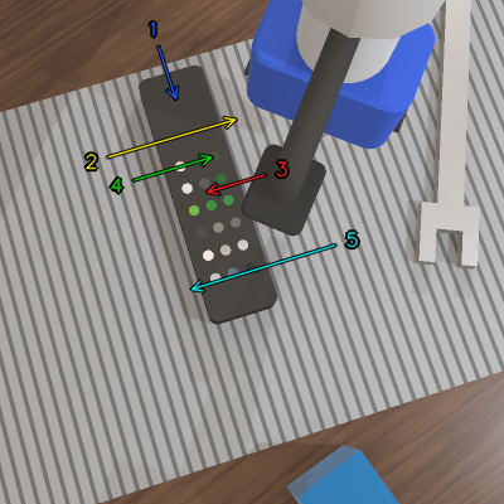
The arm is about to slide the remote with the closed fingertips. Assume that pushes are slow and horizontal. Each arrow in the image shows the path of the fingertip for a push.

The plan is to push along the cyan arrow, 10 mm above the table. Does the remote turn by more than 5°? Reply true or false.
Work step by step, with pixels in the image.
The push goes from (335, 245) to (192, 289).
In the image, it goes mostly left.
The center of mass is at (206, 192).
The push's line passes below the center of mass.
Pushing left, below the center of mass, turns it clockwise.
Answer: true
